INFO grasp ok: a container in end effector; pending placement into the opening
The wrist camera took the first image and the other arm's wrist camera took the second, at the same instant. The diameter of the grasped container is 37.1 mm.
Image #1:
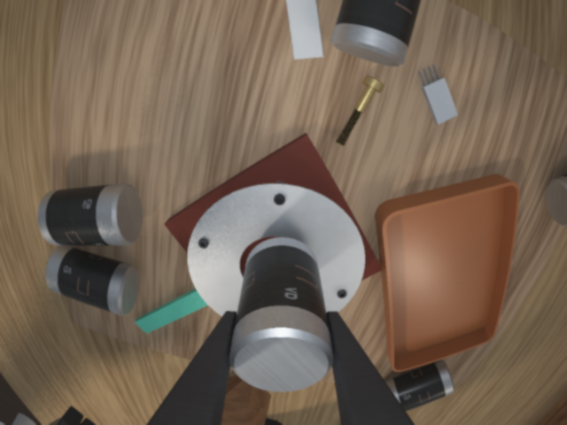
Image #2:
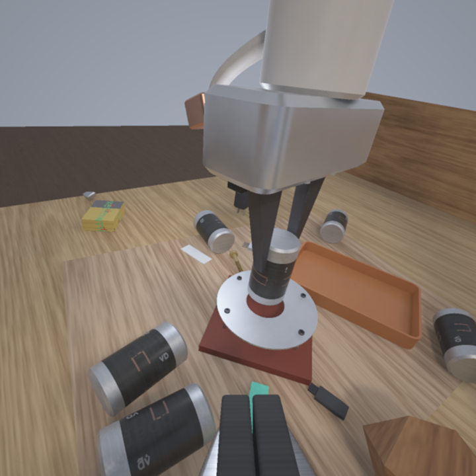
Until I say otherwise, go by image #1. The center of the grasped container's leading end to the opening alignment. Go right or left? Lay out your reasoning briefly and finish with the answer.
Leading end at (282, 266), opening at (274, 267)
Gap along the axis ≈ 7.1 mm
Pushed straight in, it lands at (282, 259)
Its miss has a component of 7.4 px right
Scale that way ≈ 1.84 px/mm
Offset = 7.4 / 1.84 = 4.0 mm
So: Left
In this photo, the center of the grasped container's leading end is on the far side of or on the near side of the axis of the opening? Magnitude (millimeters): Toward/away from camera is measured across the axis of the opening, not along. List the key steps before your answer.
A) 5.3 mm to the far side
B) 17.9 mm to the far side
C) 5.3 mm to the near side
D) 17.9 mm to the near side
Image #1: leading end at (282, 266), opening at (274, 267)
Image #2: leading end at (265, 292), opening at (265, 302)
Let g be the gap along the axis, d the offset away from image #1's camera, and s the offset to the right in image #1
s ≈ 4.0 mm
In image #1 it looks -0.5 mm out along the axis: 0.56 g + 0.83 d - 0.02 s = -0.5
In image #2 it looks 9.4 mm out along the axis: 0.7 g - 0.37 d + 0.61 s = 9.4
Solving: g = 7.1 mm, d = -5.3 mm
So: C
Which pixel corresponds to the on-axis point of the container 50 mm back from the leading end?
(281, 337)
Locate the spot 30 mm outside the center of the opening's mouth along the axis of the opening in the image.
(272, 303)
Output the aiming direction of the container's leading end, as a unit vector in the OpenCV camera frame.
[0.00, -0.40, 0.91]
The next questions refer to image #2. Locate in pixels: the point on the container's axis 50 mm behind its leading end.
(276, 252)
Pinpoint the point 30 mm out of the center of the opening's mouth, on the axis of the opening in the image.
(271, 279)
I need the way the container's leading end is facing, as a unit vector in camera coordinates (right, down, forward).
[-0.13, 0.83, 0.54]
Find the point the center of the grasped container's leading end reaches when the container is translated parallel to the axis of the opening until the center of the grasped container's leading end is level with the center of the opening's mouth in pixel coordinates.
(264, 297)
